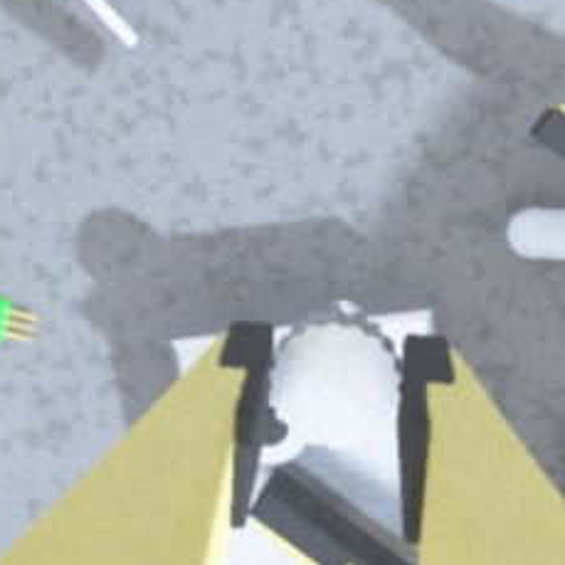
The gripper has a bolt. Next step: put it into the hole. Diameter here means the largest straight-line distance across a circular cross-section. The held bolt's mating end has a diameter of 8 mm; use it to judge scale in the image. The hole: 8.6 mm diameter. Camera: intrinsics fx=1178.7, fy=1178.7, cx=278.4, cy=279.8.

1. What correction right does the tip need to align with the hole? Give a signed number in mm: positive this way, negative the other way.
-10.9
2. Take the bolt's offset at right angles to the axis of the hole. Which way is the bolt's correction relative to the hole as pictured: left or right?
Left
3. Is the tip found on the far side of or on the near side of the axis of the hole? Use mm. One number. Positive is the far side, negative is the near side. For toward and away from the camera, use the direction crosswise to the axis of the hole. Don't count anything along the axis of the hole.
-27.9
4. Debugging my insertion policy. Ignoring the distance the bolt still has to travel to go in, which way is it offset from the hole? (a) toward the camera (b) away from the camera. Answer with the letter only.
a
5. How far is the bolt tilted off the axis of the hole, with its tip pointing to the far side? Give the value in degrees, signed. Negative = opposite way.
+1
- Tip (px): (343, 322)
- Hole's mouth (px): (267, 426)
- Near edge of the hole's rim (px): (270, 405)
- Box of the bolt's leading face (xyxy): [321, 300, 366, 343]
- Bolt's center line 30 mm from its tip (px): (334, 383)
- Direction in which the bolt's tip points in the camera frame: [0.10, -0.26, 0.96]
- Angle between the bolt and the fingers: 1°
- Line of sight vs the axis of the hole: 24°
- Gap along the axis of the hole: 15.9 mm
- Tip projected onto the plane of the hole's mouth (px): (345, 294)
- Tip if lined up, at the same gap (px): (260, 462)
